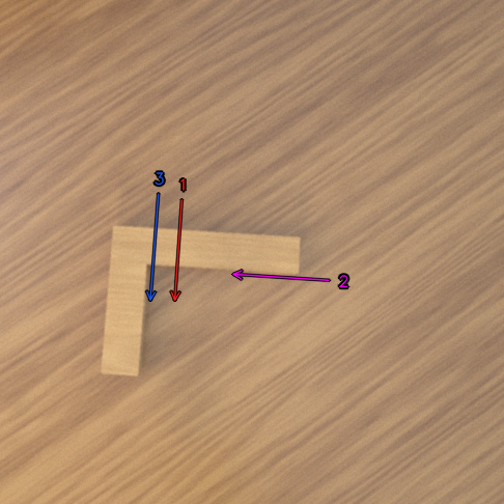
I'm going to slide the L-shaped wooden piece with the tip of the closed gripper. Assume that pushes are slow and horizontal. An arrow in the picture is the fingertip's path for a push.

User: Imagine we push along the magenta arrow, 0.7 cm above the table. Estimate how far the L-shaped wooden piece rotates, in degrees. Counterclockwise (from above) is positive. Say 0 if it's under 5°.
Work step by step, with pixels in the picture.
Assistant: The push goes from (329, 280) to (233, 274).
In the picture, it goes mostly left.
The center of mass is at (176, 274).
The push's line passes through the center of mass.
Pushing left, through the center of mass, slides it with almost no turn.
Answer: 0
